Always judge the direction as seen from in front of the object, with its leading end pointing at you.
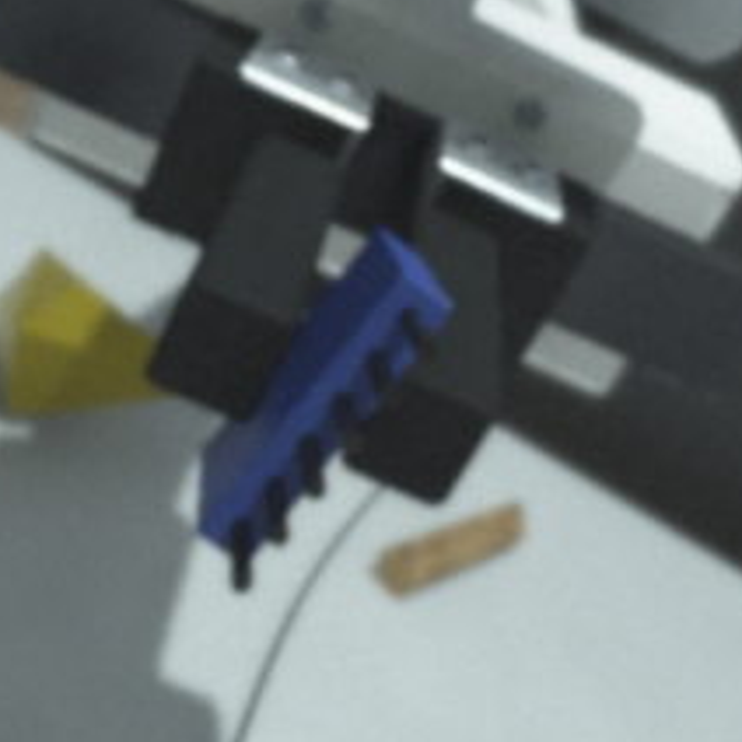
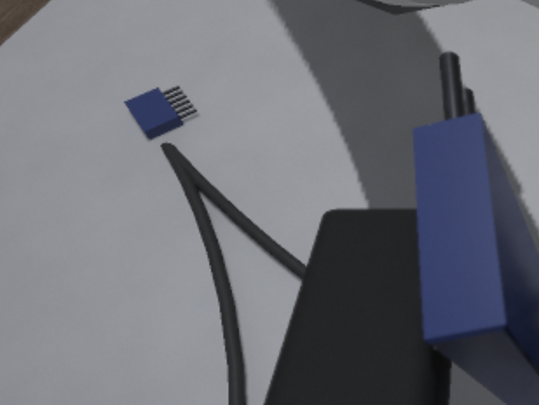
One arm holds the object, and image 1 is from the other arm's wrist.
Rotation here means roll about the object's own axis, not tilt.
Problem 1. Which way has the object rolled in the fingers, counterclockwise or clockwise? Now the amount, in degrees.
Clockwise, 13°

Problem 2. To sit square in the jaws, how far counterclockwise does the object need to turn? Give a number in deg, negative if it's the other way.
+13
